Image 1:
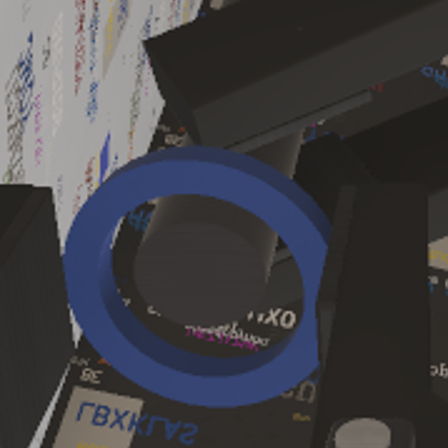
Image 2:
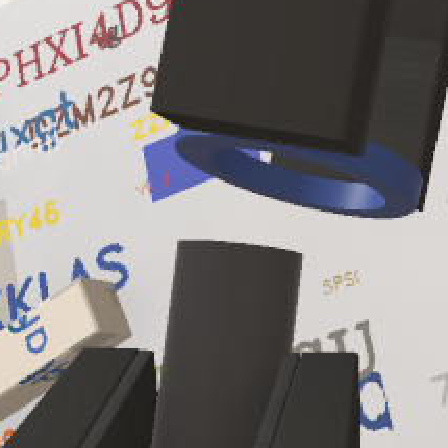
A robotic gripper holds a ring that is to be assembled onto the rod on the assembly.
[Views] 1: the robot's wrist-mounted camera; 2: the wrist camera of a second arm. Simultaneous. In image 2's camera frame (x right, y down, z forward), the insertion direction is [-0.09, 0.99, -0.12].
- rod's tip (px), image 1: (200, 276)
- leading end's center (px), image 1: (211, 270)
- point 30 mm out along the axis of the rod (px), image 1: (147, 441)
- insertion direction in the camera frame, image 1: [-0.01, -0.46, 0.89]
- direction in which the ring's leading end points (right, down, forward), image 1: [0.09, -0.35, 0.93]
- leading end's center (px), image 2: (296, 181)
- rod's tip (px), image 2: (241, 248)
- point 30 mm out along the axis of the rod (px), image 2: (266, 43)
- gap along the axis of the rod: 9.6 mm
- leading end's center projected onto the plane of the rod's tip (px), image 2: (288, 249)
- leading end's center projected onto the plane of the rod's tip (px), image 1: (225, 225)
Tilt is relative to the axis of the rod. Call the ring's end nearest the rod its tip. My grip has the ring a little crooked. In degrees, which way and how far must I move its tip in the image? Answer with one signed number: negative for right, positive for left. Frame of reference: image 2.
-8°
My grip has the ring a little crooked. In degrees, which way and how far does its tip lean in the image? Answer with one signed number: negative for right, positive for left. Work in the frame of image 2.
8°
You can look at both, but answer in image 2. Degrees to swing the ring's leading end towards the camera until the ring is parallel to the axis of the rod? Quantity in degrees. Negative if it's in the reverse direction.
-4
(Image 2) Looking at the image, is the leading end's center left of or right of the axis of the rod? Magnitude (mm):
right, 6.4 mm
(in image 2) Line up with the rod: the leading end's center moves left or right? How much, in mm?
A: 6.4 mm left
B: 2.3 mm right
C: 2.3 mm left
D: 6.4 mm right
A
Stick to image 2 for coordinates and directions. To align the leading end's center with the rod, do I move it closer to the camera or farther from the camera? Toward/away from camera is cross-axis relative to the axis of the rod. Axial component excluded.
farther
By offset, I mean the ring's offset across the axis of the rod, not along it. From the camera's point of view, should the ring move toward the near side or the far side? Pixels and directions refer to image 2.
Toward the far side.
